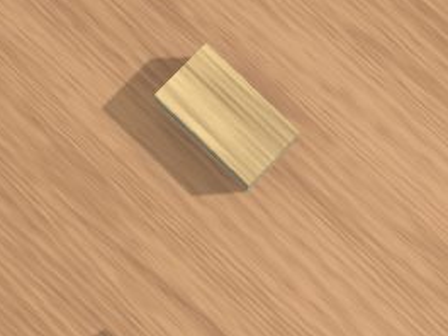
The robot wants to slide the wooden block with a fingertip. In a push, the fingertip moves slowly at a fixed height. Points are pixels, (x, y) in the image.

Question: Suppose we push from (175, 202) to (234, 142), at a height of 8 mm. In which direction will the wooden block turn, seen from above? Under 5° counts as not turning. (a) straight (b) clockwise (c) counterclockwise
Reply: c
